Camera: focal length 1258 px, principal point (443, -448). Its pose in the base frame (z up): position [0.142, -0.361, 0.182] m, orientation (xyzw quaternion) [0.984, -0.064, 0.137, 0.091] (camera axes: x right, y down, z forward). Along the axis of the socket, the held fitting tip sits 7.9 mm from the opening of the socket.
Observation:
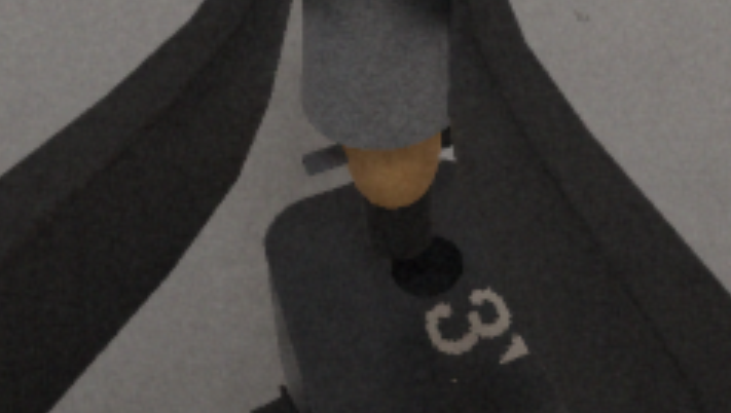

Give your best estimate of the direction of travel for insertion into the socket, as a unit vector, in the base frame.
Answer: [0.00, -0.99, -0.12]
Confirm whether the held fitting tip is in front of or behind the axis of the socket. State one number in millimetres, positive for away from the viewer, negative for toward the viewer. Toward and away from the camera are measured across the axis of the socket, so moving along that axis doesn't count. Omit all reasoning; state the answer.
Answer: -3.0
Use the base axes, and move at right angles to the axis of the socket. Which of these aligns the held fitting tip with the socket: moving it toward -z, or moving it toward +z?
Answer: -z
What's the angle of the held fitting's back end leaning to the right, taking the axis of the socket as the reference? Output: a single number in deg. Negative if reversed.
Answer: 0
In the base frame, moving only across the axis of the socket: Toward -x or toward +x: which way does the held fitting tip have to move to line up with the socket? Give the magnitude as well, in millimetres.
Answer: +x, 3.0 mm
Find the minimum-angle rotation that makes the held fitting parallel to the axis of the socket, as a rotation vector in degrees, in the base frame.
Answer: [0, 0, 0]
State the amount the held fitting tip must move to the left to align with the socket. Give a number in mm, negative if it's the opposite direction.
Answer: -2.4
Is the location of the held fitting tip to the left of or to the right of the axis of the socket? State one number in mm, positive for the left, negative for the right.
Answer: 2.4
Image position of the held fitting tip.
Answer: (400, 232)
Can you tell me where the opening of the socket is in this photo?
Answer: (427, 265)
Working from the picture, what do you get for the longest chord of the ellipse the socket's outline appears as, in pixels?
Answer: 73 px
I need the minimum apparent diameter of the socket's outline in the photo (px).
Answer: 61 px
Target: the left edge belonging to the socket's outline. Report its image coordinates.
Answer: (391, 270)
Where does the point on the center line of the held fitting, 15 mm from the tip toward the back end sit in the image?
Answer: (389, 112)
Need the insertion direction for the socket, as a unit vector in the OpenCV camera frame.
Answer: [0.07, 0.95, 0.31]
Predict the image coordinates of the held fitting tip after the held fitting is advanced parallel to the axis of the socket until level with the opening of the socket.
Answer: (406, 292)
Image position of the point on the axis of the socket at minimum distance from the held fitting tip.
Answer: (421, 206)
